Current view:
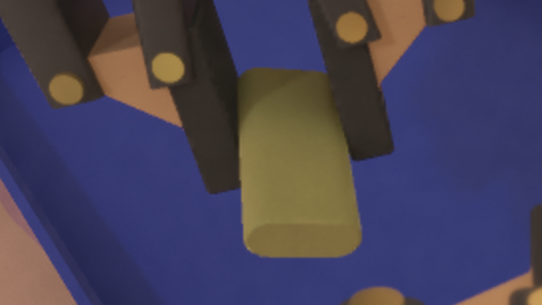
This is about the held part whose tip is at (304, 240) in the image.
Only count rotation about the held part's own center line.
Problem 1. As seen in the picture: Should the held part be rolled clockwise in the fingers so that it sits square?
No

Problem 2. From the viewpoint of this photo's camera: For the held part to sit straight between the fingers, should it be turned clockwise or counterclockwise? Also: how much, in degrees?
20° counterclockwise

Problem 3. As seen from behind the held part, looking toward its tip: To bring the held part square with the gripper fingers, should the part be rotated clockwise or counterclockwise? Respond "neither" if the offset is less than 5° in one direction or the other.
Clockwise
